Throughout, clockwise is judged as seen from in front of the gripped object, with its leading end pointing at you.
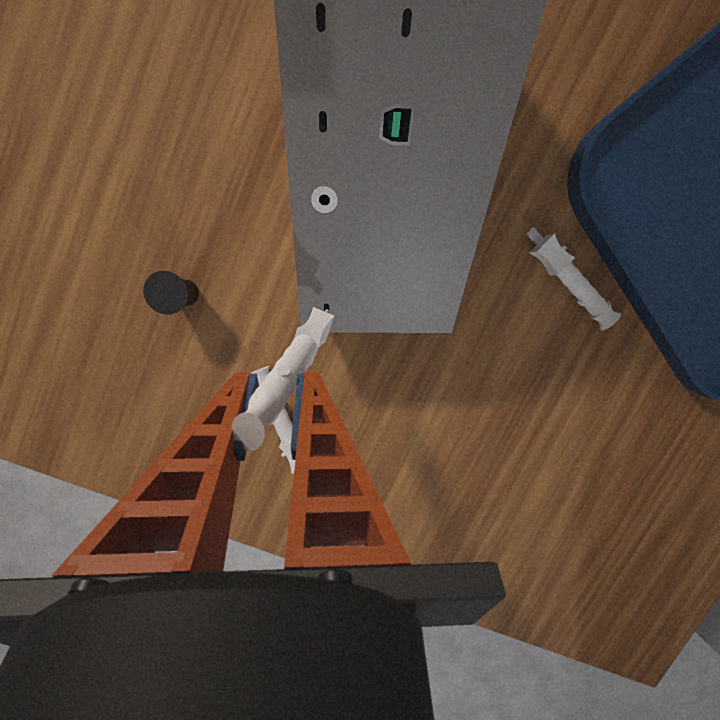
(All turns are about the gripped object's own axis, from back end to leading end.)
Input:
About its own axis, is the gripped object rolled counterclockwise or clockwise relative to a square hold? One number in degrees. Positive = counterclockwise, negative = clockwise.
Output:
17
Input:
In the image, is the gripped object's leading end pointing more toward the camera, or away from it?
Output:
Away
